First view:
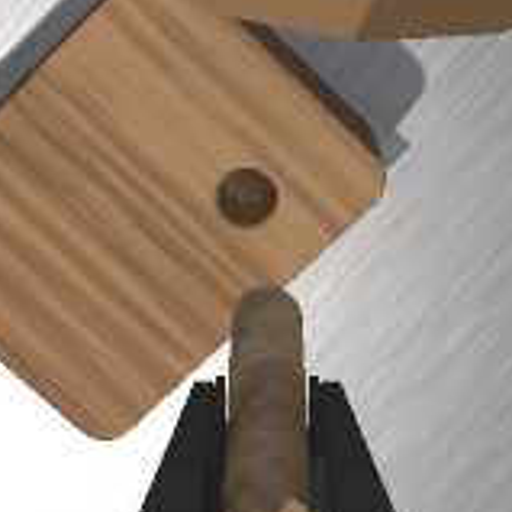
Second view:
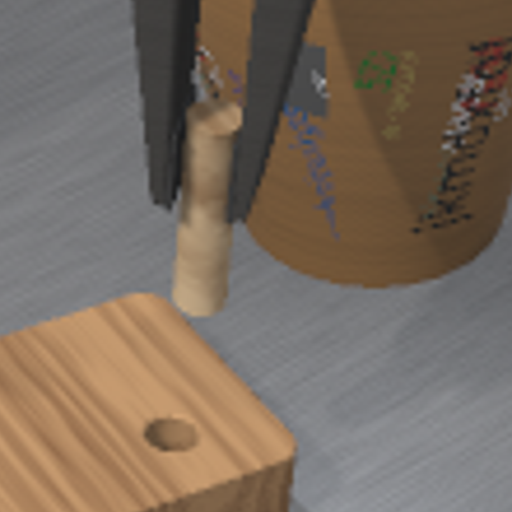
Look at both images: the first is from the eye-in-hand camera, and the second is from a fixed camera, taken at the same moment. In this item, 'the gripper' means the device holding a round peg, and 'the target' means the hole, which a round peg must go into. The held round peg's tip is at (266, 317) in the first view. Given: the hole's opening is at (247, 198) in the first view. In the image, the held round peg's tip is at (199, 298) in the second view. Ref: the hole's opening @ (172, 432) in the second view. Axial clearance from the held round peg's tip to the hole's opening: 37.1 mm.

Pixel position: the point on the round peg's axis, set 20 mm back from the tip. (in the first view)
(267, 400)
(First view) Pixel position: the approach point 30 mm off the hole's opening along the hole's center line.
(243, 272)
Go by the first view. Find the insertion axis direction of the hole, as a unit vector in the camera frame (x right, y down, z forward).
[0.00, -0.24, 0.97]
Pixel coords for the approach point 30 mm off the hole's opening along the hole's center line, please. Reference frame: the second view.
(183, 312)
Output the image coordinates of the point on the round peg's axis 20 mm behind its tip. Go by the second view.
(206, 217)
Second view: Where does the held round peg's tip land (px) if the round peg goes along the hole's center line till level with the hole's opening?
(184, 447)
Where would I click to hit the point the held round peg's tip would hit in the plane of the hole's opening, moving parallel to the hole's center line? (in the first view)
(266, 218)
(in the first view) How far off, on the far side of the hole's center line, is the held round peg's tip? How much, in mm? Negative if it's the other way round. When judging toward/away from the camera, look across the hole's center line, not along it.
3.6
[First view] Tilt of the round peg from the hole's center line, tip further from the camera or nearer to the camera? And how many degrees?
4 degrees nearer
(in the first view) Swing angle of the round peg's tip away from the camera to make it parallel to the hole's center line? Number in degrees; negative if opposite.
4
